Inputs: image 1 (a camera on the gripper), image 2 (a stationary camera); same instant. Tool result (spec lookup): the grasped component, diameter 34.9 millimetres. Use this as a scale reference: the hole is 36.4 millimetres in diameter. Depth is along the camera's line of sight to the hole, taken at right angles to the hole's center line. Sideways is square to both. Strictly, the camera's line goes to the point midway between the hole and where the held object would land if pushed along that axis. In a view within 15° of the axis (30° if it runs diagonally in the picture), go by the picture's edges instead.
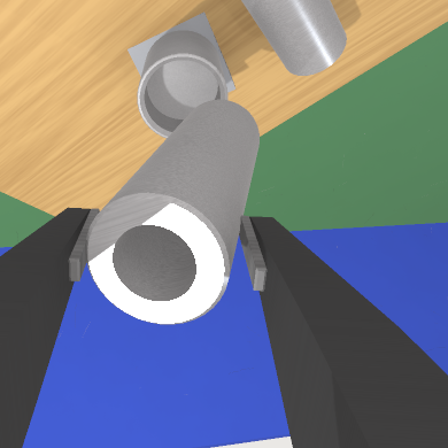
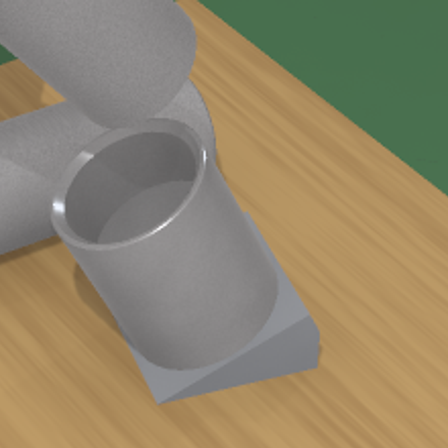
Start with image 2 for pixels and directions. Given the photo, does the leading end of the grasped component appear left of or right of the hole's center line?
Right
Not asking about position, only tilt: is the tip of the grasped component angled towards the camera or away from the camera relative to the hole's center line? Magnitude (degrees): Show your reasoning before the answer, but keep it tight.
If it were straight, the grasped component would be seen about 53° from end-on
It's seen about 46° from end-on
Its tail end leans 53 - 46 = 7° towards the camera, so its tip points away from the camera
Answer: Away, 7 deg
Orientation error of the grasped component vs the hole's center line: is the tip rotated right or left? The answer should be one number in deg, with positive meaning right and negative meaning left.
13
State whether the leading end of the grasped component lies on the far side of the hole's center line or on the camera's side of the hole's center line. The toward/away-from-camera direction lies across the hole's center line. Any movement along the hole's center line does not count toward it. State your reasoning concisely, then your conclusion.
Image 2: tip at (135, 64), hole at (125, 181)
Image 1: tip at (219, 138), hole at (182, 99)
Let g be the gap along the axis, d the offset away from image 2's camera, and s the offset to the right in image 2
s ≈ 16.9 mm
In image 2 it looks 22.6 mm out along the axis: 0.77 g + 0.64 d - 0.01 s = 22.6
In image 1 it looks 16.7 mm across the axis (right is positive): 0.9 d + 0.43 s = 16.7
Solving: g = 20.9 mm, d = 10.5 mm
Answer: Far side
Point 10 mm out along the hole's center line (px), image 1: (182, 107)
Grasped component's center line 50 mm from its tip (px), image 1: (199, 176)
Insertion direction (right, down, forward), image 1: [0.05, -0.50, 0.86]
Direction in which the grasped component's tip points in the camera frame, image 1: [0.25, -0.36, 0.90]
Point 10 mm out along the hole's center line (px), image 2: (109, 154)
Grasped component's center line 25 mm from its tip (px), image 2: (78, 12)
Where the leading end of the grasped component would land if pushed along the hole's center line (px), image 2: (169, 123)
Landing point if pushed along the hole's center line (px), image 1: (216, 121)
